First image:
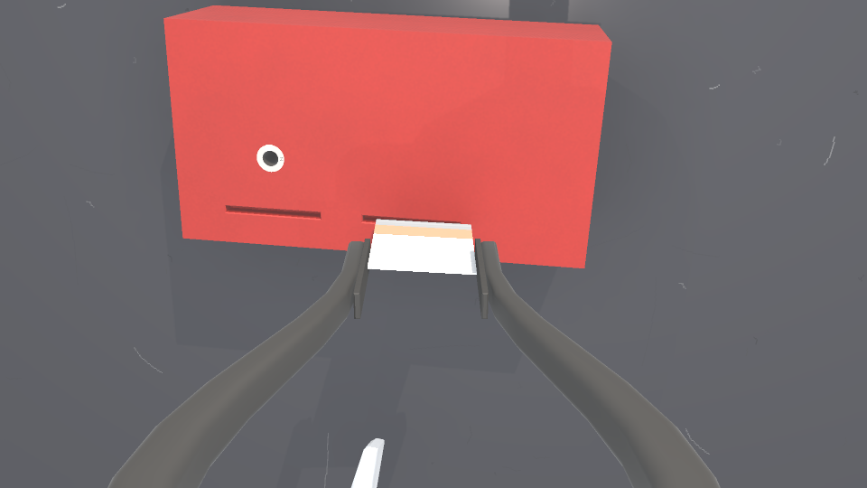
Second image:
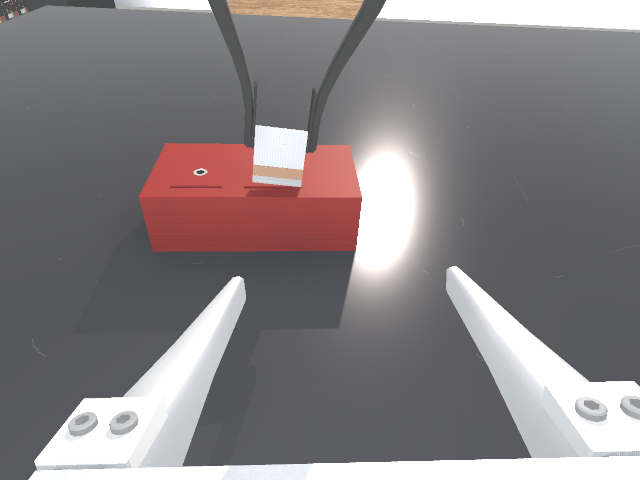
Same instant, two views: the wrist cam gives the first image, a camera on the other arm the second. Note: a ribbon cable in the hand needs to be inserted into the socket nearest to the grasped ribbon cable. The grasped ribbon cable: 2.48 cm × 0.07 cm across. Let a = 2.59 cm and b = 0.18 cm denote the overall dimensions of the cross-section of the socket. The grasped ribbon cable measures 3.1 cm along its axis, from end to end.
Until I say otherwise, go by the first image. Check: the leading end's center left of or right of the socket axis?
Right

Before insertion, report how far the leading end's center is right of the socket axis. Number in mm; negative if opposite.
+3.3

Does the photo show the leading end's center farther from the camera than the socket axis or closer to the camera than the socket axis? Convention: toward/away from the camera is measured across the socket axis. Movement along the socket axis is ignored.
Closer

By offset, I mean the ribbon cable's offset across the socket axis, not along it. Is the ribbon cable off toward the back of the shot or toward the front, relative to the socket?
Toward the front

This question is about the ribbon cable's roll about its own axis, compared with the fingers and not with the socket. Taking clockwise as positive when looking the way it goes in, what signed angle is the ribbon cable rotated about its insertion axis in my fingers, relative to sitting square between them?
3.5°

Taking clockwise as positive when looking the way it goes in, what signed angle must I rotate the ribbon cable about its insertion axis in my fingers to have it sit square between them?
-3.5°

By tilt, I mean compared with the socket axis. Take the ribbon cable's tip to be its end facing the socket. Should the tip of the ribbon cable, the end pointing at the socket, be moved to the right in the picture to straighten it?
Yes

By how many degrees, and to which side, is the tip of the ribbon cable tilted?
5.6° to the left
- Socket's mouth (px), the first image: (410, 222)
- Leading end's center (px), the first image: (423, 223)
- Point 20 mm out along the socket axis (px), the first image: (400, 251)
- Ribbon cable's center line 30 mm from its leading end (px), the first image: (422, 270)
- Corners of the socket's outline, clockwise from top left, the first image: (362, 215), (459, 222), (459, 229), (362, 222)
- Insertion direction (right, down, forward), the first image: [0.10, -0.37, 0.92]
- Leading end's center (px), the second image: (276, 184)
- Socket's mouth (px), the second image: (269, 187)
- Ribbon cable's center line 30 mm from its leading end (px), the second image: (281, 129)
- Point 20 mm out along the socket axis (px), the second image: (268, 151)
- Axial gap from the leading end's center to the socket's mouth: 1.4 mm
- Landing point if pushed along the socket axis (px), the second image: (276, 186)
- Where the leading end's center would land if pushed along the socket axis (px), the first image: (424, 221)

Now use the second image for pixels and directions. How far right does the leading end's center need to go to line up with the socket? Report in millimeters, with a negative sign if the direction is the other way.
-3.6

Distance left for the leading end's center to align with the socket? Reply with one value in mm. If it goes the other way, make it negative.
+3.6
